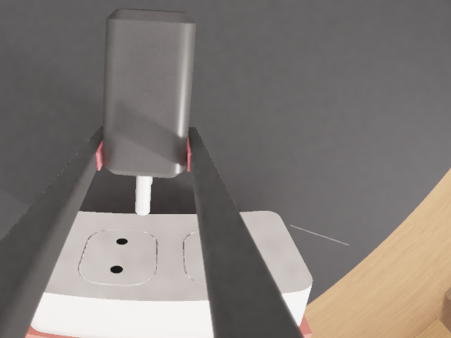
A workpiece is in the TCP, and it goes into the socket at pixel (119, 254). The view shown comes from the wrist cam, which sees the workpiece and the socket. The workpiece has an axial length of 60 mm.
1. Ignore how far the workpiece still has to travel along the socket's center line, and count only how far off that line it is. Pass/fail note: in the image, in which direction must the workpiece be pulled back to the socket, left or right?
Left

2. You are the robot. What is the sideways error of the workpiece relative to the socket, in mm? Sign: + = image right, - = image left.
+10.1 mm

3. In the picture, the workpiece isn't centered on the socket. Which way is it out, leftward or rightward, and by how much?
Rightward, 10.1 mm

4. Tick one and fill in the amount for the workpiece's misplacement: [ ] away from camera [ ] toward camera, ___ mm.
Toward camera, 13.8 mm

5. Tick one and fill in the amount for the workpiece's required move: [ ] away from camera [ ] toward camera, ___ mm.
Away from camera, 13.8 mm

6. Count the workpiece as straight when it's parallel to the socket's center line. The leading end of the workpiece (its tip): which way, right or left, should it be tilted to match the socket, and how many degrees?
Right, 3°

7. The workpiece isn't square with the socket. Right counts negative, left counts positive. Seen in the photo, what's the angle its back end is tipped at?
-3°

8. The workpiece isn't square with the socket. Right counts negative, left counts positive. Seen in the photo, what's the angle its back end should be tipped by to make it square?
3°
